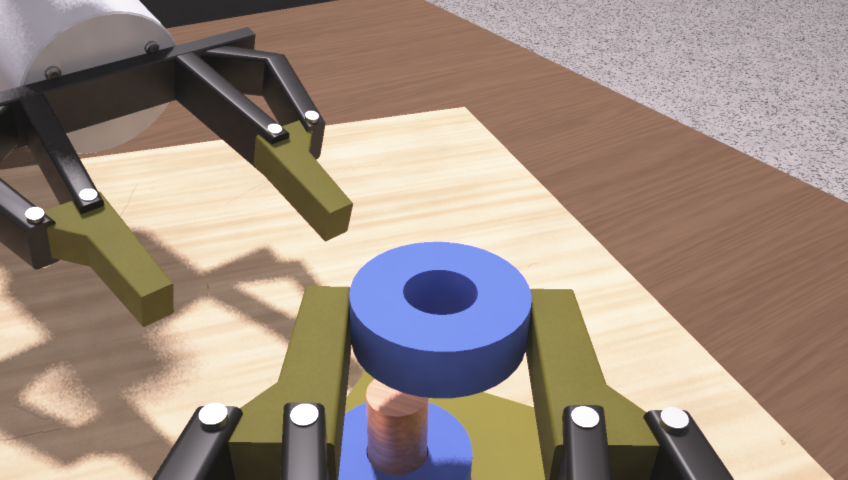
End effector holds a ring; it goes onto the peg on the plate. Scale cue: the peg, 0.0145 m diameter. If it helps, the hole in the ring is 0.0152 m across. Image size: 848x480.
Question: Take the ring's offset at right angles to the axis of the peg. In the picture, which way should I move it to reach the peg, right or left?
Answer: left
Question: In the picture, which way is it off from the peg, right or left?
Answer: right
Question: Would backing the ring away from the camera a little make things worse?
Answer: No
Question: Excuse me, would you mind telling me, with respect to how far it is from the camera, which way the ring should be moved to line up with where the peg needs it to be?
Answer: Farther from the camera
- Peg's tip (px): (397, 393)
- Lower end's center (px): (438, 337)
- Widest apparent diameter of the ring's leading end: 174 px
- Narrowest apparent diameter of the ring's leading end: 113 px
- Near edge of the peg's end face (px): (396, 416)
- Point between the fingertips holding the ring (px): (438, 312)
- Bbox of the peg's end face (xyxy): [366, 372, 428, 416]
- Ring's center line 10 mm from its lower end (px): (440, 299)
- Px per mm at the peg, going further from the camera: 3.1
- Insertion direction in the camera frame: [-0.02, 0.84, 0.54]
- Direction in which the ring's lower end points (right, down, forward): [-0.02, 0.84, 0.54]
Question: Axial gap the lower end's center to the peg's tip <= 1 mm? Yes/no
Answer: No
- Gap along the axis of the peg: 22 mm
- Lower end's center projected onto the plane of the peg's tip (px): (435, 413)
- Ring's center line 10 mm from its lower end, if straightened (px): (440, 299)
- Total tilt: 0°
